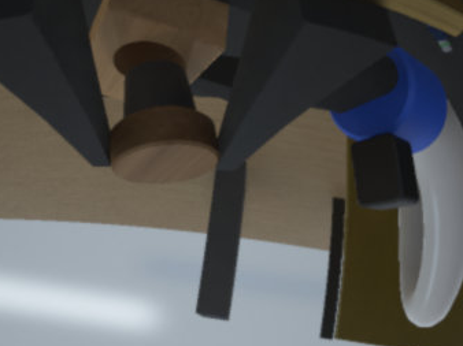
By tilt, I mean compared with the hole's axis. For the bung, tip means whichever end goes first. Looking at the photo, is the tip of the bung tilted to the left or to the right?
To the left.
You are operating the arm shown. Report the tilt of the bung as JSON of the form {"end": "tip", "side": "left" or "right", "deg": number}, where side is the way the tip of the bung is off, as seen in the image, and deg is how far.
{"end": "tip", "side": "left", "deg": 13.5}
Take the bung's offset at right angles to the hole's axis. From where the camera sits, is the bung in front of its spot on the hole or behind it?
behind
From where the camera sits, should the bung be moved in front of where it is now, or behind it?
in front
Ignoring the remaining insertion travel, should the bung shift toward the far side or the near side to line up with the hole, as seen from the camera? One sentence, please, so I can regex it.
It should shift toward the near side.
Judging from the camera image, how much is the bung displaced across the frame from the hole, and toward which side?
3.4 mm toward the right
